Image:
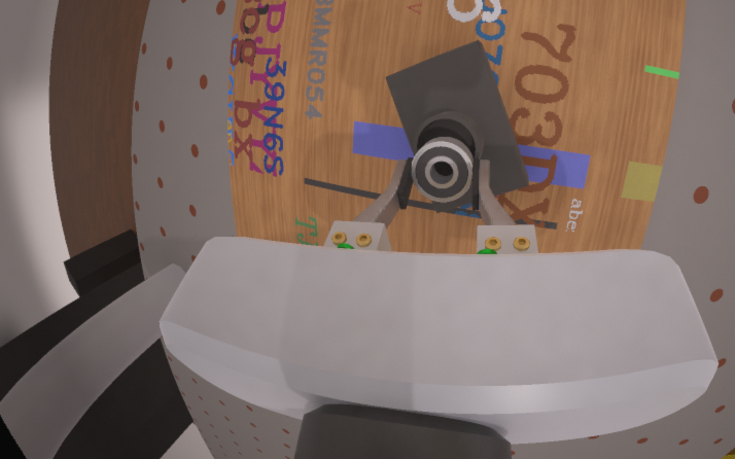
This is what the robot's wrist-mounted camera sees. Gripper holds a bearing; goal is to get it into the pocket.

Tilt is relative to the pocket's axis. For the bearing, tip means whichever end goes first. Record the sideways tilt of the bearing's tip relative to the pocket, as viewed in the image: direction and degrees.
Left, 6°

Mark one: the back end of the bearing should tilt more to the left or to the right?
left

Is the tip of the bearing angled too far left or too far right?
Too far left

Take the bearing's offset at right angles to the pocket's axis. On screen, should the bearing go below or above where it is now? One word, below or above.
above
